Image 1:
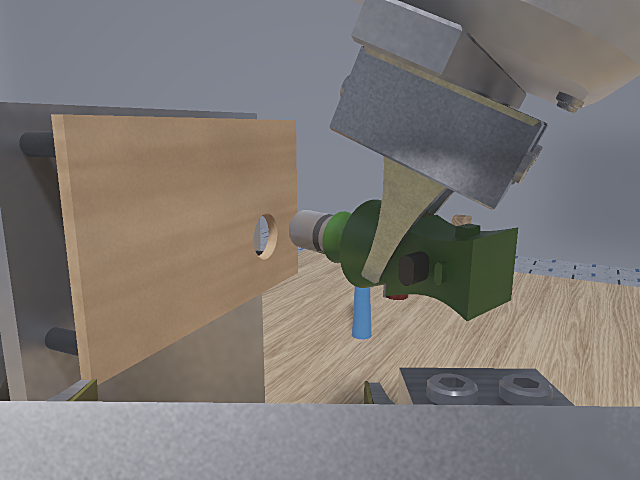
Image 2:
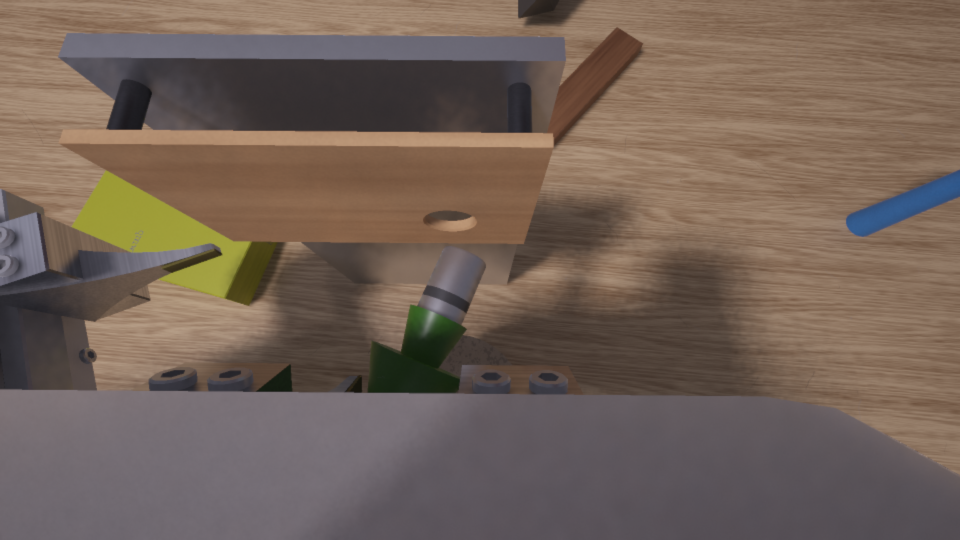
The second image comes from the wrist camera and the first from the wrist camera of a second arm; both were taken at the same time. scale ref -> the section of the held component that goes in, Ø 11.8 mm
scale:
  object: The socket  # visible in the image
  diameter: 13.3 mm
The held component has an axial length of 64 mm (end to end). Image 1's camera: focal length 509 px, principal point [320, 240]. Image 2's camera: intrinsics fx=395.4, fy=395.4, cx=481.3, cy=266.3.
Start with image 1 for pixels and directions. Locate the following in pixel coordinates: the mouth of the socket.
[265, 236]
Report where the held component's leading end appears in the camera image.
[302, 228]
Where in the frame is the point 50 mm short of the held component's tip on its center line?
[440, 260]
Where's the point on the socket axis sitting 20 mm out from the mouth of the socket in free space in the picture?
[324, 242]
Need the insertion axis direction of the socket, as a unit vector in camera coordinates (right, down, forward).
[-0.91, -0.09, 0.41]
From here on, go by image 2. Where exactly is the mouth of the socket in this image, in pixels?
[450, 221]
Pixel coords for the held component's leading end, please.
[465, 256]
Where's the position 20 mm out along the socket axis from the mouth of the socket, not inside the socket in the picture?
[447, 294]
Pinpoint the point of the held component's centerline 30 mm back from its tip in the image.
[415, 369]
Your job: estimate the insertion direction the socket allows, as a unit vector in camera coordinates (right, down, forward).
[0.01, -0.96, 0.27]
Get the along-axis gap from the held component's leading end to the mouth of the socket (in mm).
10.6 mm
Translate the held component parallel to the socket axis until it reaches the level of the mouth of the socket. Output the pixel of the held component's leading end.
[466, 218]
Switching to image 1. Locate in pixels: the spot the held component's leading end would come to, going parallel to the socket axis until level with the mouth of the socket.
[272, 225]
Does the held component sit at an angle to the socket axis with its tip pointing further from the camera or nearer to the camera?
Further
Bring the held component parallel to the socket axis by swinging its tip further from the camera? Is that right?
No
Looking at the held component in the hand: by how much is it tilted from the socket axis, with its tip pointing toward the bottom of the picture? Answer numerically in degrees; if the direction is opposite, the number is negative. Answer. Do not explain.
-6
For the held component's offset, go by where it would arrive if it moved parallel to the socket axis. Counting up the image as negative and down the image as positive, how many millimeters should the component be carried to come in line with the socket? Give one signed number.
+3.5 mm
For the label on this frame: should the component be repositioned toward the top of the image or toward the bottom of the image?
Bottom
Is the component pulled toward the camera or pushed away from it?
pushed
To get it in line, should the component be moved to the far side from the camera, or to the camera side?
To the camera side, 3.7 mm.
